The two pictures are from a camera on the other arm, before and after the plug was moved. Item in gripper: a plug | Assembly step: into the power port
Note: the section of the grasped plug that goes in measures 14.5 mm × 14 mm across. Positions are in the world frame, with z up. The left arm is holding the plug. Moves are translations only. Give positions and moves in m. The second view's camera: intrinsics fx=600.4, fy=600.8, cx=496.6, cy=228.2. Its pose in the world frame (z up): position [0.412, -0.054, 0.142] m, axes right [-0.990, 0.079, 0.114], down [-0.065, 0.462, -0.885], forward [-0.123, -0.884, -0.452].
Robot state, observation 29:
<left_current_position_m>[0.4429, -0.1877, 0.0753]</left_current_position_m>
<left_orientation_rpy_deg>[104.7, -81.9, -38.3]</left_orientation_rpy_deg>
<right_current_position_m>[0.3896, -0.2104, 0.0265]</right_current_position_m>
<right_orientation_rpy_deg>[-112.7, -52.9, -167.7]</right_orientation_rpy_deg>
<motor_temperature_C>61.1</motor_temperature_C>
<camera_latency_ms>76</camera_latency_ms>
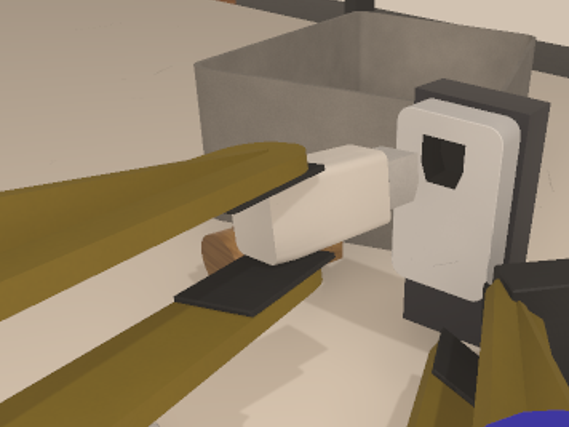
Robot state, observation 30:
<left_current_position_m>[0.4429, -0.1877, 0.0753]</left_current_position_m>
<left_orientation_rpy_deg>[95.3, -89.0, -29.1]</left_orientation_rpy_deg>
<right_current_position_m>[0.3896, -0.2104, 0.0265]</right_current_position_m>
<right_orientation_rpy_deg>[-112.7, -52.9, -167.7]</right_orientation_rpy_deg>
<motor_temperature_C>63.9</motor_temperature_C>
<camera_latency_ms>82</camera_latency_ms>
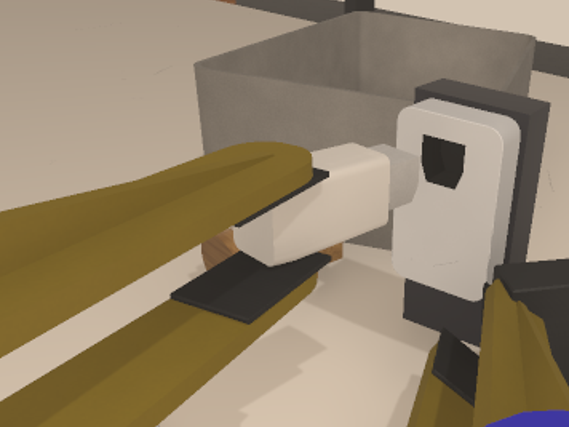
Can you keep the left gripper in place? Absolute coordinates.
[0.4429, -0.1877, 0.0753]
